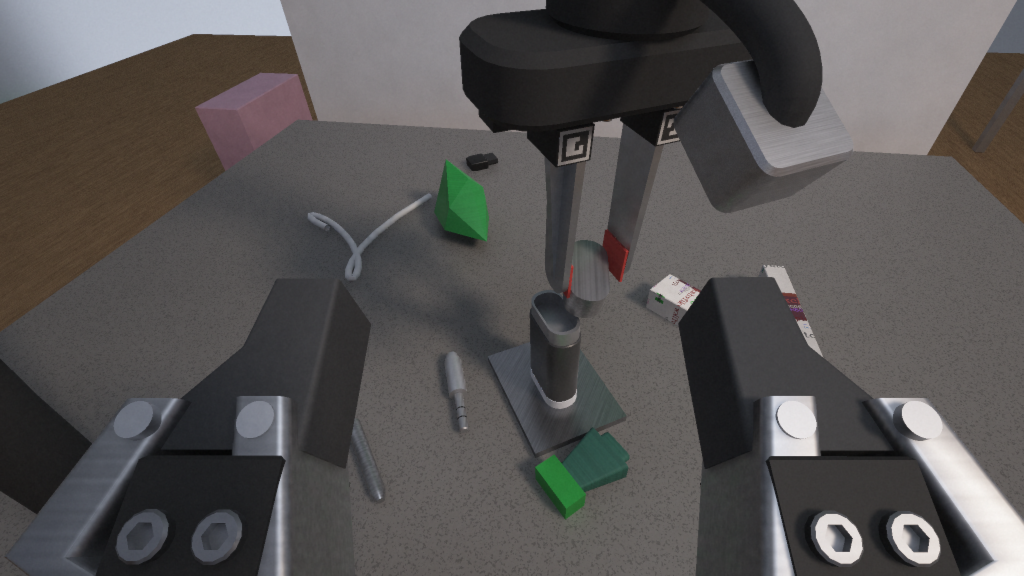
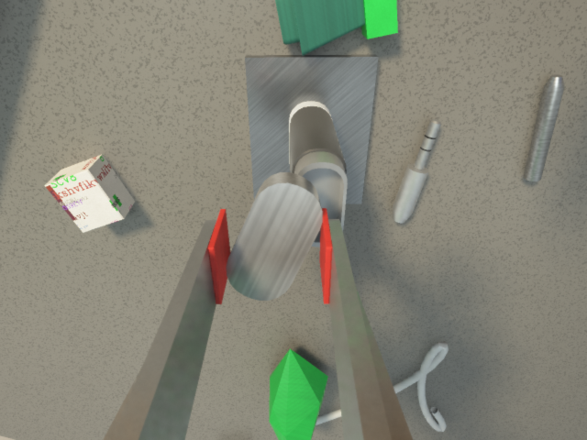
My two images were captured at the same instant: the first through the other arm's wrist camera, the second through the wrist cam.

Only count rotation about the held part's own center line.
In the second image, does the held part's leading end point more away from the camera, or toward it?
Away
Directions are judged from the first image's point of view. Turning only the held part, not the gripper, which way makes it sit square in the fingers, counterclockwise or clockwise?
Counterclockwise
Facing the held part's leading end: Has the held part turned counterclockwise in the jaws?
Yes
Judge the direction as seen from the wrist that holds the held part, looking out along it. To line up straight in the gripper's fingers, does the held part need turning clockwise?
No
